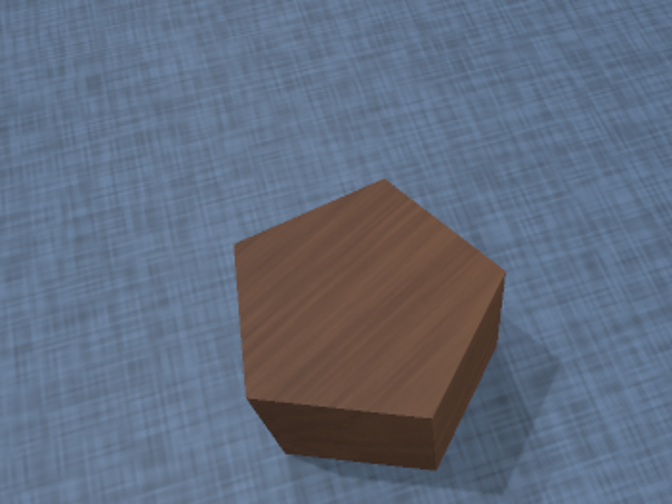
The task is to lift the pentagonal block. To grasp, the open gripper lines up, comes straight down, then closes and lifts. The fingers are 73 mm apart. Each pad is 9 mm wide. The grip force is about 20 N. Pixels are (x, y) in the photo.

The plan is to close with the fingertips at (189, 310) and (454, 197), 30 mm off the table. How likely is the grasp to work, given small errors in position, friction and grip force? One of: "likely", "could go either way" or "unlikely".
likely
